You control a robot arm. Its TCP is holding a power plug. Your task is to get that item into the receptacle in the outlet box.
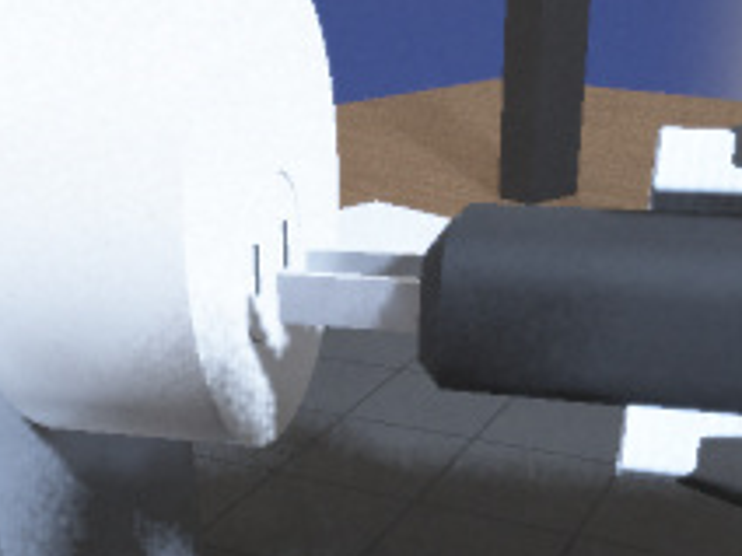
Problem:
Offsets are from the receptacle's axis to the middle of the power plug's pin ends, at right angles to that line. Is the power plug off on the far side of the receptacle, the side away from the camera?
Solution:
No
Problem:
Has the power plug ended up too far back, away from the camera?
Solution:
No
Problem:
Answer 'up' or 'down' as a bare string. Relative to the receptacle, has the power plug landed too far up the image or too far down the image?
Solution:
down
